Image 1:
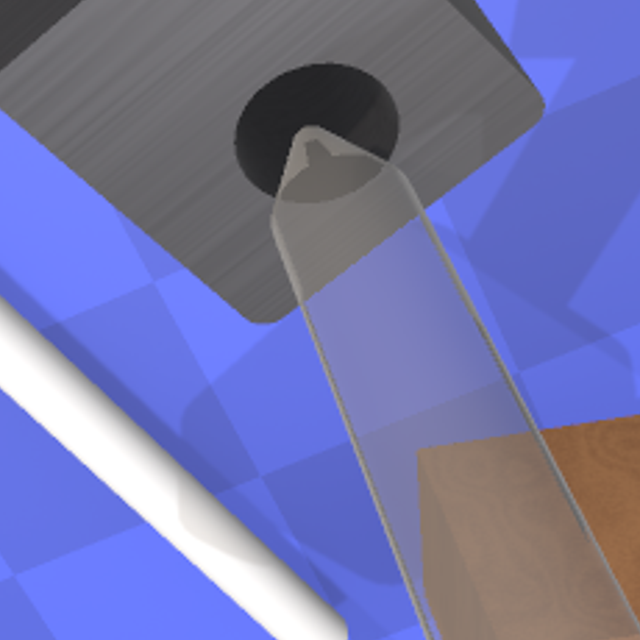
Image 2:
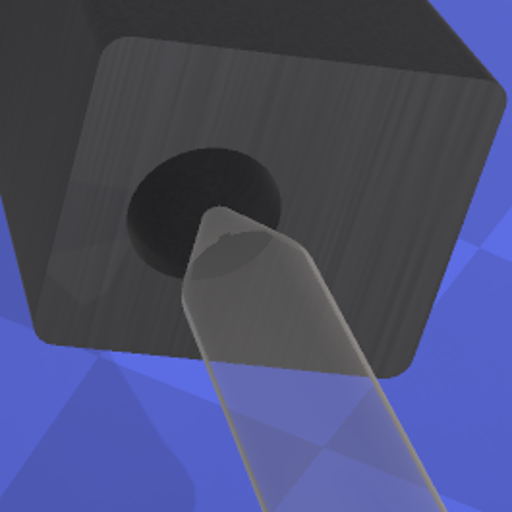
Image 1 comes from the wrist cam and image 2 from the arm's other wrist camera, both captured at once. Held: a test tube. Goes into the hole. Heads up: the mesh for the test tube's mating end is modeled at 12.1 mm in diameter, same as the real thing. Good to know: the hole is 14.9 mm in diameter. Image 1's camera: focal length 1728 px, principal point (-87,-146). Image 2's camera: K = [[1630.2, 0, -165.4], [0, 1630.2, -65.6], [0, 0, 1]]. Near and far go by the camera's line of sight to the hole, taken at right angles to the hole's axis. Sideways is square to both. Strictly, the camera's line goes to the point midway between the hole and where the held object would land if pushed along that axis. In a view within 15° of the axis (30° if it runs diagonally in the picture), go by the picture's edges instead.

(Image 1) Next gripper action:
It's lined up and straight, so push it straight in.
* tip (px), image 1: (310,140)
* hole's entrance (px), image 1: (316,134)
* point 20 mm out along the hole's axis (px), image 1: (382,276)
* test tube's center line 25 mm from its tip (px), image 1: (394,327)
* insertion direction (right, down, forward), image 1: [-0.05, -0.41, 0.91]
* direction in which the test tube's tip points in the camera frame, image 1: [-0.05, -0.42, 0.91]
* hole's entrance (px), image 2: (203,215)
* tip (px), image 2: (217,219)
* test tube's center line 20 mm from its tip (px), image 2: (279,353)
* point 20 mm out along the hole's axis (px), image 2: (263,348)
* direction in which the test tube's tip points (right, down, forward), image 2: [-0.04, -0.40, 0.92]
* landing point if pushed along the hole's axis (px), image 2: (214,212)
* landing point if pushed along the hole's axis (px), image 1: (306,132)
